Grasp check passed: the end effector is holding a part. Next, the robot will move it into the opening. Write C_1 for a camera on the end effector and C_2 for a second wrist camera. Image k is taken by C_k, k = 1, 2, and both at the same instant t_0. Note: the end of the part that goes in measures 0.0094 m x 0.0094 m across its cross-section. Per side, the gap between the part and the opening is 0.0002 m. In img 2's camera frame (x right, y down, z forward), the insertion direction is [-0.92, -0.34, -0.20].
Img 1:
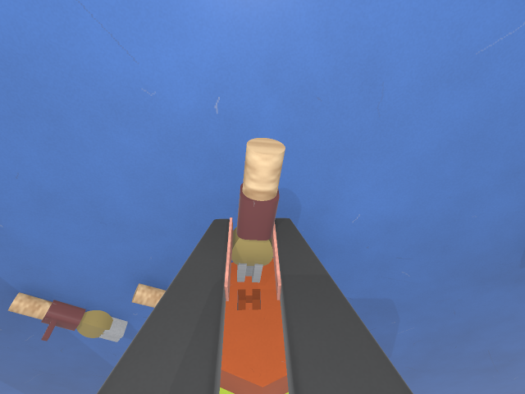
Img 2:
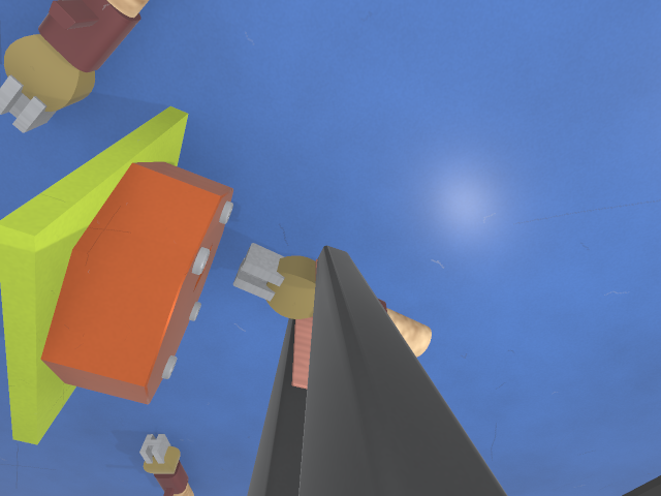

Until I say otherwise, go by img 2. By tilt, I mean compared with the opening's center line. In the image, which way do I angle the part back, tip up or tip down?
Tip down
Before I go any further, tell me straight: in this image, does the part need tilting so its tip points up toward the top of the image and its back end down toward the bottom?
No
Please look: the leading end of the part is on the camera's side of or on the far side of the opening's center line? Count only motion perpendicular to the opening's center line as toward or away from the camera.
Far side
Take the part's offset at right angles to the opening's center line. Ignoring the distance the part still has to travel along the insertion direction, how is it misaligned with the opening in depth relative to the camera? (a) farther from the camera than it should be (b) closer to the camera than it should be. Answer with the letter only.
a
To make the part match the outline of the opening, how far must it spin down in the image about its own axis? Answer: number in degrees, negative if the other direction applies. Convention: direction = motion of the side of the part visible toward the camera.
0
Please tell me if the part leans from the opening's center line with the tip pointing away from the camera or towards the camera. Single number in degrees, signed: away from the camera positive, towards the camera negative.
-4
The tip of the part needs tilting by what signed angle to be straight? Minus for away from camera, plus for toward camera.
-4°
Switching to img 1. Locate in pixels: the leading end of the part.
[248, 273]
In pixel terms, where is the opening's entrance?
[249, 299]
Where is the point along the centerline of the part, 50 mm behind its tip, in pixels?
[261, 176]
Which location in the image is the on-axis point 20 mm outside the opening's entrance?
[248, 269]
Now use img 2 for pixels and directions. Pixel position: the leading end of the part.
[242, 263]
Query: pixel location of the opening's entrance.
[203, 267]
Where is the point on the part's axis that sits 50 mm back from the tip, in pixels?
[391, 328]
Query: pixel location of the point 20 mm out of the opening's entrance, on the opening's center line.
[275, 291]
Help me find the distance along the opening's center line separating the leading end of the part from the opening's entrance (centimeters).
0.91 cm
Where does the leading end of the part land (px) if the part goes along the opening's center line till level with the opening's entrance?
[210, 252]
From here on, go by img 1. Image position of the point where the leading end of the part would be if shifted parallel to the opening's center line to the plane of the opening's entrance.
[248, 285]
